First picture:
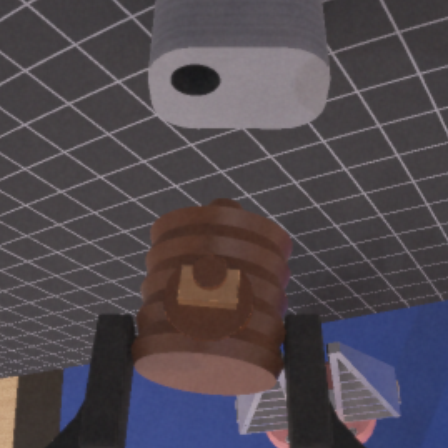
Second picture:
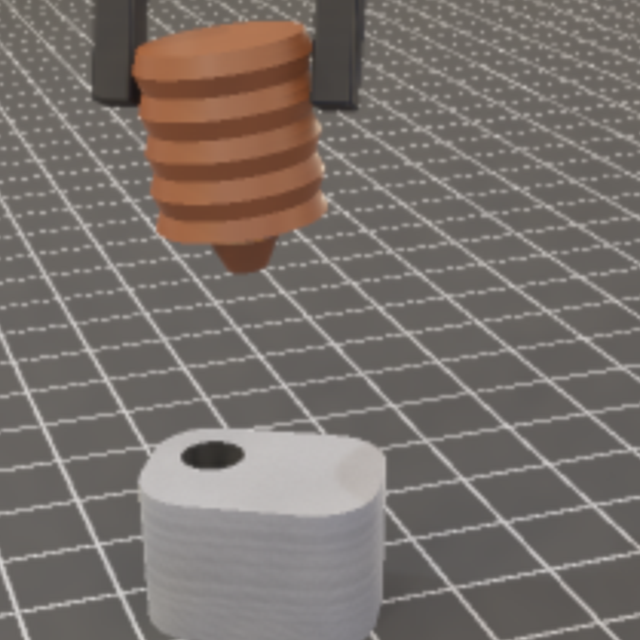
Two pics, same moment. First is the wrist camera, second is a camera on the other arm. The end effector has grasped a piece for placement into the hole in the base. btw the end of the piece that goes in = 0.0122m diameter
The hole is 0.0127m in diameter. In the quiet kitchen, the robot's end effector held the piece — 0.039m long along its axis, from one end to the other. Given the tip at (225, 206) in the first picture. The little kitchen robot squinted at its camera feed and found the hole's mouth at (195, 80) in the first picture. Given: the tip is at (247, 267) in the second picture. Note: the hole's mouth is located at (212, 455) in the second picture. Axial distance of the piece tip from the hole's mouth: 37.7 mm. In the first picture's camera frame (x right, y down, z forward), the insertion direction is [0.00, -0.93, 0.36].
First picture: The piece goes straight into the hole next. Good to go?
No. Tilt the piece's tail end 6° to the right, pivoting on its tip. Move the piece 8 mm to the left and 2 mm further from the camera. Then guide it straight in.
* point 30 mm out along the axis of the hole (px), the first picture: (191, 180)
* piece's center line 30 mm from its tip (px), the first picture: (210, 333)
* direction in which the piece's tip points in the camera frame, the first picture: [0.10, -0.92, 0.38]
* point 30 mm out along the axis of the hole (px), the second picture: (206, 308)
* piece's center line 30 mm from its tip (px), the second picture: (226, 94)
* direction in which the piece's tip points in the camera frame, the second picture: [0.13, 0.85, 0.52]
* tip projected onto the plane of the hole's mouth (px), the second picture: (253, 455)
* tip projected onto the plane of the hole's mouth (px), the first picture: (226, 76)
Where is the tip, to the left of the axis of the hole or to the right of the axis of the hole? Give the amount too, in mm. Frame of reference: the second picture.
right, 8 mm
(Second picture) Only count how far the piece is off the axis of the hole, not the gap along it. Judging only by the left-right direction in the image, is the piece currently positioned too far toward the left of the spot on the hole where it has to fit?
No
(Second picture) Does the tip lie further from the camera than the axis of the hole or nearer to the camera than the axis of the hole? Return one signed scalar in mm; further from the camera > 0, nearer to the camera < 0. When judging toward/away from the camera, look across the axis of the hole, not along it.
0
